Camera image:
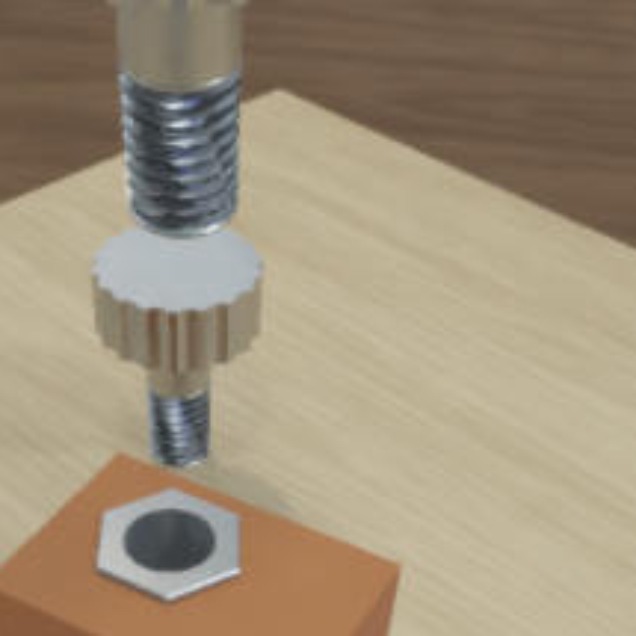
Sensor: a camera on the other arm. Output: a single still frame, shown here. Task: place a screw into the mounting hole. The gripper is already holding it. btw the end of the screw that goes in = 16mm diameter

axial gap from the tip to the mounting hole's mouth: 65 mm

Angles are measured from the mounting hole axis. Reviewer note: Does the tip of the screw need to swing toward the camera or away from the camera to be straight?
The tip needs to swing 7° toward the camera.
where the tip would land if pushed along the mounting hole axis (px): (185, 549)
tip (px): (182, 207)
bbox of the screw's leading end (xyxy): [132, 177, 233, 239]
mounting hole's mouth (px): (169, 540)
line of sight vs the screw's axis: 56°

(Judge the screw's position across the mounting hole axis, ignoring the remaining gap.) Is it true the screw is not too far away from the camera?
Yes
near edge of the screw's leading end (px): (183, 239)
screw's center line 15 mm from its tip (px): (180, 104)
